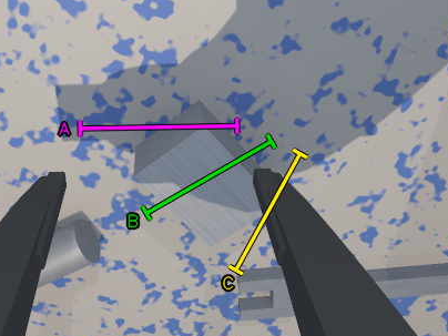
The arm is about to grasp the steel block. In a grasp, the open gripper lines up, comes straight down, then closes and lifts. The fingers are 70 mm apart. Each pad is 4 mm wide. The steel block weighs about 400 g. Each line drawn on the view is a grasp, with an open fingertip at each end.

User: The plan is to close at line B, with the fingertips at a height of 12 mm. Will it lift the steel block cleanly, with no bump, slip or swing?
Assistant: Yes
